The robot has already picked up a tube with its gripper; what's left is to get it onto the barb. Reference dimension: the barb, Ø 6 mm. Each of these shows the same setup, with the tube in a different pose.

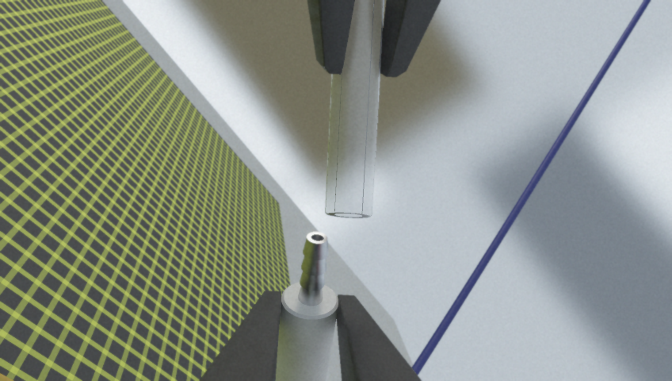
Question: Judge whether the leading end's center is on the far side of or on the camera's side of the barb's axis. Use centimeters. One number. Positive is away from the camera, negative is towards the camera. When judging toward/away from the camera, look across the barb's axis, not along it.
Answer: +0.36
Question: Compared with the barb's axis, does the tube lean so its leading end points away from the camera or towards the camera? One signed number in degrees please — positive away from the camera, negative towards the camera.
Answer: -22
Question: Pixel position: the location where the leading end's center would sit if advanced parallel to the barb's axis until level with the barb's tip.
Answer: [345, 233]

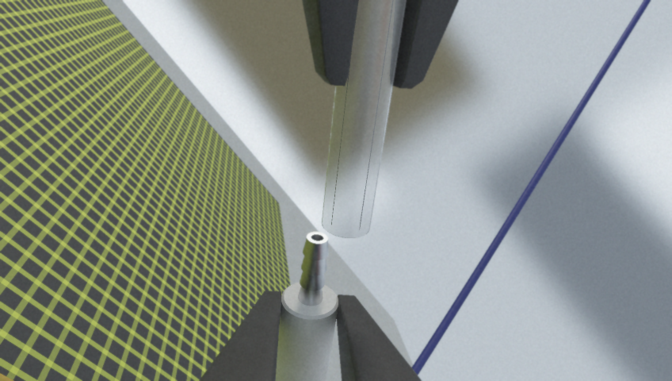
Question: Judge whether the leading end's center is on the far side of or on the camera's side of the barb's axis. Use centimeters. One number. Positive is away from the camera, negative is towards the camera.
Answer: -0.05
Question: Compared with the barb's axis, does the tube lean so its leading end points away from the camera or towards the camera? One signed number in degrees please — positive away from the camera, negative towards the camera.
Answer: 0
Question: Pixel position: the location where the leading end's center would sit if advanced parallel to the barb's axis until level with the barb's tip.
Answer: [343, 242]

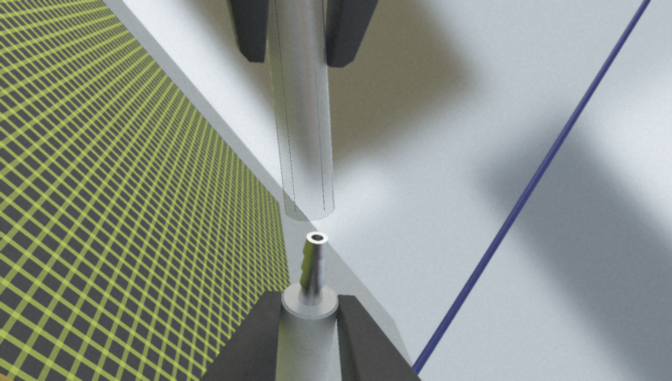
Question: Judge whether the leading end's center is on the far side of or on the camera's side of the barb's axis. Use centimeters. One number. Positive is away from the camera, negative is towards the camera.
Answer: -0.02
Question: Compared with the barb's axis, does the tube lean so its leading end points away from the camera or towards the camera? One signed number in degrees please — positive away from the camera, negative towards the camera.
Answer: -1
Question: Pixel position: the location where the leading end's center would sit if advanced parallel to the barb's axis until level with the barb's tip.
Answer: [307, 236]

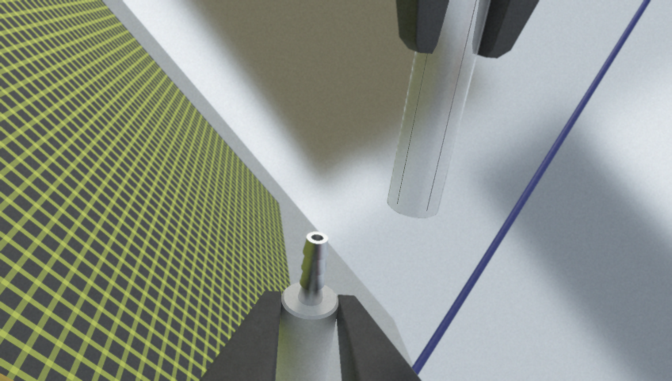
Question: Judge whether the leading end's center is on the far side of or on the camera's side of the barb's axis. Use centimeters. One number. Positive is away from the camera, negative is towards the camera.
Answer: -0.06
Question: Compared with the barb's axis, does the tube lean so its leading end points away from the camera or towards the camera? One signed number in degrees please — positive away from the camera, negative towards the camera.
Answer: 0
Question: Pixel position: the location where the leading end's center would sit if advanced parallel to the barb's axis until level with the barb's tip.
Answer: [401, 253]

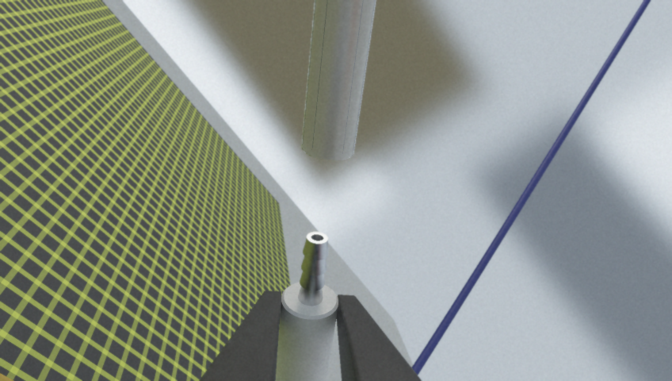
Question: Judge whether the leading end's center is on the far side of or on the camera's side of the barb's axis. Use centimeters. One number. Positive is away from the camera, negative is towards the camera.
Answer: 0.00
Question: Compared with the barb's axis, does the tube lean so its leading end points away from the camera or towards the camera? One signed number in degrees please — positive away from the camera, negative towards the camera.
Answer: 0
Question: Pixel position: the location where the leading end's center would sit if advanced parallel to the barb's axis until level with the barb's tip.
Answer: [317, 237]

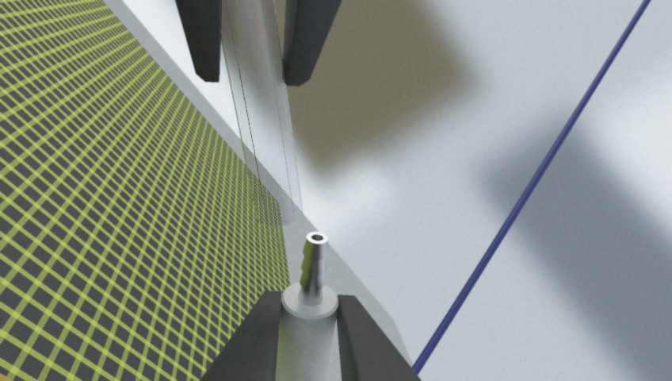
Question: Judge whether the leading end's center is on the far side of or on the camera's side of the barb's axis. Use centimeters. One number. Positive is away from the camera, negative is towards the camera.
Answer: +0.46
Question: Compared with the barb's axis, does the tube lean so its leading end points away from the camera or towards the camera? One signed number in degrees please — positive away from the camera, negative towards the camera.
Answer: +4
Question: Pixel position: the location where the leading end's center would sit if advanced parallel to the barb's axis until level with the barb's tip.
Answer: [279, 223]

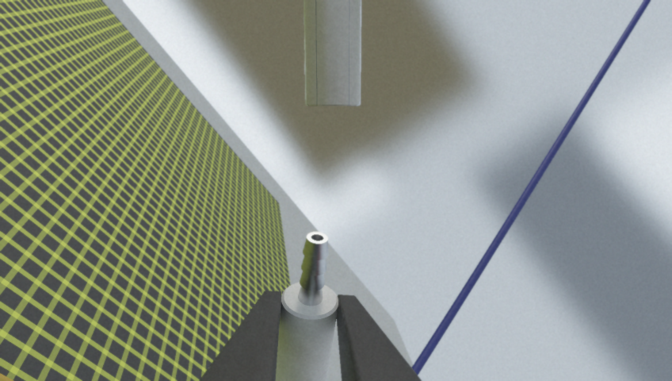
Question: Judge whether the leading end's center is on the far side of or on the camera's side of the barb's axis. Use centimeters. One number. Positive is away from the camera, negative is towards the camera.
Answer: 0.00
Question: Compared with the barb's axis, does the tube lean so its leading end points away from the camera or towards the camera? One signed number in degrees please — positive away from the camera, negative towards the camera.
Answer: -14
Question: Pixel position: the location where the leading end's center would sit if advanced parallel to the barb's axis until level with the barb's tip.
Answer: [317, 237]

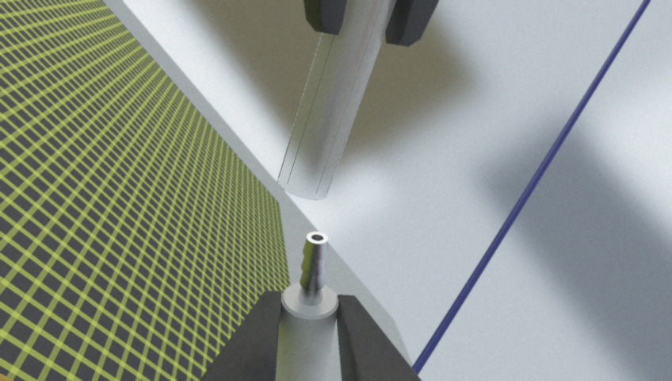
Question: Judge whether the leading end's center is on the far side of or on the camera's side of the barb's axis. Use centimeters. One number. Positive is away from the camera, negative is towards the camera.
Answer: -0.23
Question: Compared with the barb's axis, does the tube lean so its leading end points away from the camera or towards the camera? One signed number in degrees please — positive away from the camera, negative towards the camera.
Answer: -4
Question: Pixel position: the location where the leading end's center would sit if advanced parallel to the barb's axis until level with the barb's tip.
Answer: [296, 241]
